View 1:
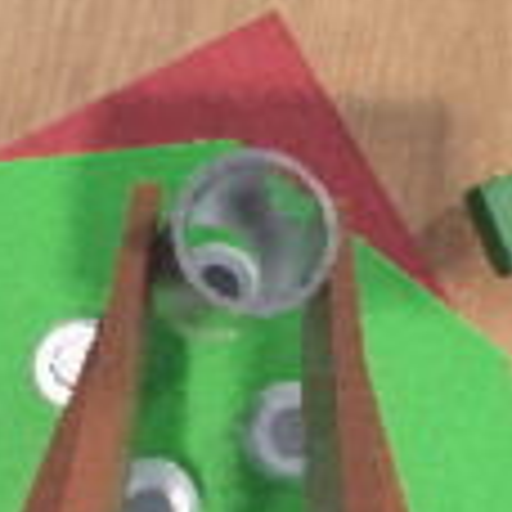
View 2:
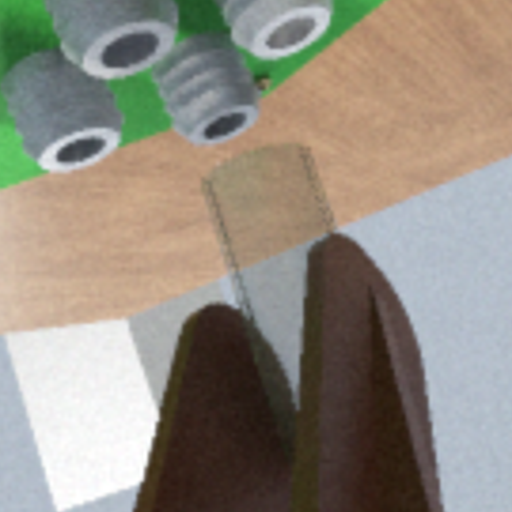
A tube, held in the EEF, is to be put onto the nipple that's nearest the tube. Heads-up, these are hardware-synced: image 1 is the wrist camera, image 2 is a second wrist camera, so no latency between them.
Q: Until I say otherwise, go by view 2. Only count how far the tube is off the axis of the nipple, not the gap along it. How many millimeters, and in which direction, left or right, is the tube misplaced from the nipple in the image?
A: 1.6 mm, right

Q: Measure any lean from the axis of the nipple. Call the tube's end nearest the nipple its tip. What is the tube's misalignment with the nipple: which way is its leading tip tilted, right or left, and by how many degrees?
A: Right, 6 degrees

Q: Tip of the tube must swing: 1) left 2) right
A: 1
